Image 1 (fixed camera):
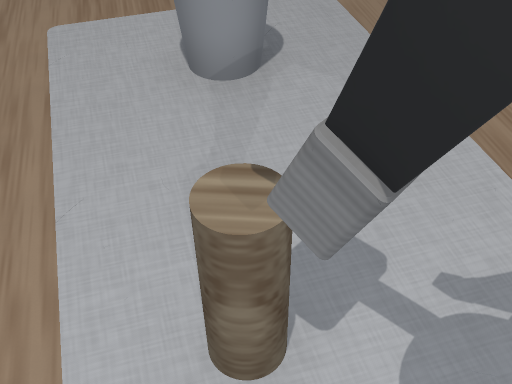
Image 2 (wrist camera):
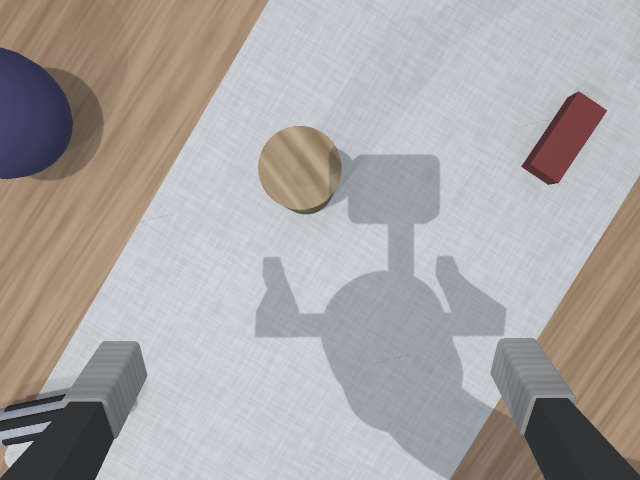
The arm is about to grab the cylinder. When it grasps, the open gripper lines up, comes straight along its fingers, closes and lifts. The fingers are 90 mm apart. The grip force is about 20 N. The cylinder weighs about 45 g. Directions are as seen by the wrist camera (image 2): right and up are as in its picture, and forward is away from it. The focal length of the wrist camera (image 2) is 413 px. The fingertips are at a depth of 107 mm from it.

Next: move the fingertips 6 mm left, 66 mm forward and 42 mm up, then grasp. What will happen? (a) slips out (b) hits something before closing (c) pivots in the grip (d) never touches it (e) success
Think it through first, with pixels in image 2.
Open fingertips: [198, 213] and [413, 212]
Their height above the table: 80 mm
Way in: clear.
The fingers overlap it by 5 mm from their tips.
They meet a corner or a slope.
That's too steep for friction to hold.
Answer: a
